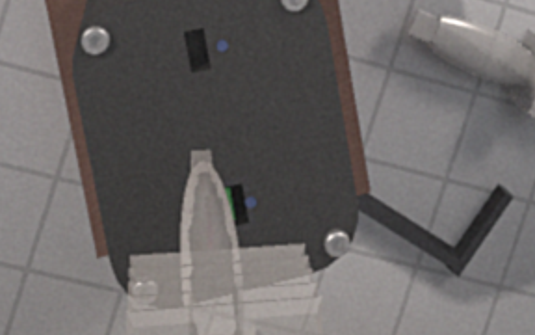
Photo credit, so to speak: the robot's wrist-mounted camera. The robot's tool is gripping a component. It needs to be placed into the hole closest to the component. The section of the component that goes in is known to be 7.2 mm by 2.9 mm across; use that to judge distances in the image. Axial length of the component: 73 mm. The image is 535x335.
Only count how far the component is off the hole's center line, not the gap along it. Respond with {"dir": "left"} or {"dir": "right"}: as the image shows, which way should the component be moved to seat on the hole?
{"dir": "right"}

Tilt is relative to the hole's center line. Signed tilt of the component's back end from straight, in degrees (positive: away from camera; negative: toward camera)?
-6.5°

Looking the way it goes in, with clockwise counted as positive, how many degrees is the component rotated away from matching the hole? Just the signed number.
+10.0

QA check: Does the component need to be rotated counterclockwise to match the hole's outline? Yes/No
Yes

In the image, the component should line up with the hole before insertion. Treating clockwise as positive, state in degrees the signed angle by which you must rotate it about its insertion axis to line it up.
-10.0°

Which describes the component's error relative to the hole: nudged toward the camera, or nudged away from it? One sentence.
It's nudged away from the camera.

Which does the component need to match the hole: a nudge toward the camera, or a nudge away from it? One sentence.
It needs a nudge toward the camera.
